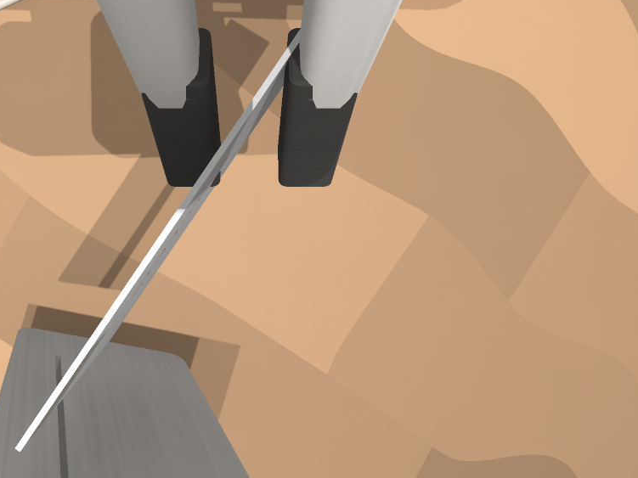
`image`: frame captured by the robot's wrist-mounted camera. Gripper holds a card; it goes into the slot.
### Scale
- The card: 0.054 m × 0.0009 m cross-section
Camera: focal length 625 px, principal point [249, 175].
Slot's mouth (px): [60, 408]
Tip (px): [73, 381]
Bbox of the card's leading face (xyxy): [17, 339, 108, 448]
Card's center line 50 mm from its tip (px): [227, 156]
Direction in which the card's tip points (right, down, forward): [-0.56, 0.83, 0.03]
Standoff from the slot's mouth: 8.3 mm
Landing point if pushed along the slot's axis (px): [60, 425]
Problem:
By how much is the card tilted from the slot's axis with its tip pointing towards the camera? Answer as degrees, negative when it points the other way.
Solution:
-4
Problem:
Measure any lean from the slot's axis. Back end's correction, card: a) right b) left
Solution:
b
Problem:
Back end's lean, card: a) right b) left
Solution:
a
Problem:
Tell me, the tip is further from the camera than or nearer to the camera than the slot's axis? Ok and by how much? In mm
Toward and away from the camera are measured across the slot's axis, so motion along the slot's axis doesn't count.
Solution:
Nearer, 6.9 mm
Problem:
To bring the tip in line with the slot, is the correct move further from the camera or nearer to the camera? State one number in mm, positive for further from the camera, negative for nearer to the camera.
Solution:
+6.9
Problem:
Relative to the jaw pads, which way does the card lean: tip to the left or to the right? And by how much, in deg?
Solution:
Left, 34 degrees
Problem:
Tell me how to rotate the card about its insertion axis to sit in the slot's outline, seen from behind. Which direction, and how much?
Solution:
Counterclockwise, 19 degrees
